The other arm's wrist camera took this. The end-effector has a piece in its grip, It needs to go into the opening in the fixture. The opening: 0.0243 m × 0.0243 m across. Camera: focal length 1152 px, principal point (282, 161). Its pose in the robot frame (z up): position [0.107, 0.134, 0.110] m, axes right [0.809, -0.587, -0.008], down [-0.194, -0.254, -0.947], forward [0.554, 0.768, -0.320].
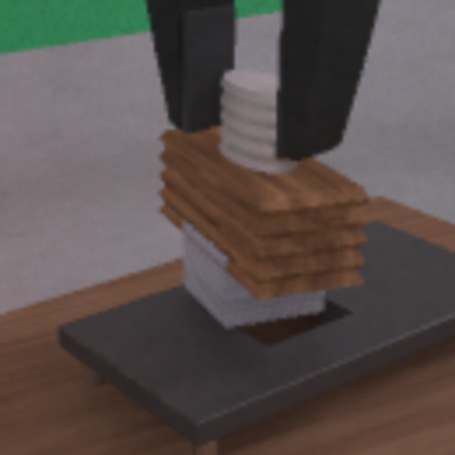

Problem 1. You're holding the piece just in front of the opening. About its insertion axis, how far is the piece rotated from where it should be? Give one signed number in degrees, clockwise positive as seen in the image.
+14°
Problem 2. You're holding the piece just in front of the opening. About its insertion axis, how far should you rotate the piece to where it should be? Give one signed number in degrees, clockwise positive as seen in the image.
-14°
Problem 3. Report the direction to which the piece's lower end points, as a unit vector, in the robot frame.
[-0.06, -0.01, -1.00]
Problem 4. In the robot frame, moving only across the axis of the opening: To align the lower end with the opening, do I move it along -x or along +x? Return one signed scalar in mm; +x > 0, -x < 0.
3
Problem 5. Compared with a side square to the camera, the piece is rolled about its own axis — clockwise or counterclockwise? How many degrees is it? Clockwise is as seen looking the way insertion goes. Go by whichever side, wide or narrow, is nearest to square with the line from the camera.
Counterclockwise, 25°
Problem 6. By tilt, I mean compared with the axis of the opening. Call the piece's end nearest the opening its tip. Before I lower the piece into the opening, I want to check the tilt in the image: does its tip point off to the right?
No
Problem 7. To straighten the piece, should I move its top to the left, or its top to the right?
Top to the left
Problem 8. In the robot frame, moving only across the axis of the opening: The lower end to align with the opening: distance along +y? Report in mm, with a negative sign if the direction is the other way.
-6
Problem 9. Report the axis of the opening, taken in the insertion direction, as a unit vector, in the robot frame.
[0.00, 0.00, -1.00]
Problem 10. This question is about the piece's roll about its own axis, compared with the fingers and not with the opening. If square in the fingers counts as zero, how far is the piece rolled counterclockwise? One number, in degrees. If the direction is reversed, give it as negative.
-24
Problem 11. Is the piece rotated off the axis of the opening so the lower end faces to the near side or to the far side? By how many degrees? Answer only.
Near side, 2°
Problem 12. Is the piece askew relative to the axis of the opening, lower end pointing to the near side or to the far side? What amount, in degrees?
Near side, 2°
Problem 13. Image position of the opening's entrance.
(277, 310)
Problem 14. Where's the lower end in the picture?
(251, 300)
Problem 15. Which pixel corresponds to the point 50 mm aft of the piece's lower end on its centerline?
(259, 82)
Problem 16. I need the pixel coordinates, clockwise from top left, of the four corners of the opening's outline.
(200, 307), (284, 277), (354, 312), (268, 346)
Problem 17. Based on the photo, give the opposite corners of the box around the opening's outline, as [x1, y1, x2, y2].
[200, 277, 354, 346]
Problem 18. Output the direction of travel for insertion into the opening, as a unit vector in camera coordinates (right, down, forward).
[0.01, 0.95, 0.32]
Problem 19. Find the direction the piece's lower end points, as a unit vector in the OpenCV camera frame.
[-0.04, 0.96, 0.28]
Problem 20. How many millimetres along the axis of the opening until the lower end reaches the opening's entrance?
1 mm
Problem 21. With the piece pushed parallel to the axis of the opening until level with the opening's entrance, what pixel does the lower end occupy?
(252, 304)
